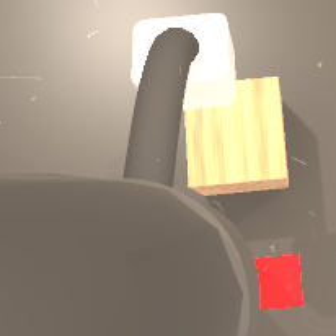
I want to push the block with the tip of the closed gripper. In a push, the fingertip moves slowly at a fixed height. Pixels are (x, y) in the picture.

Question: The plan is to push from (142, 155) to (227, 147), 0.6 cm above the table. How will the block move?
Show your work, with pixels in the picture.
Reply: In the picture, it goes mostly right.
The center of mass is at (239, 139). Projected to the push's height, it's at (242, 145).
The push's line passes through the center of mass.
Pushing right, through the center of mass, slides it with almost no turn.
Answer: It slides along with almost no turn.
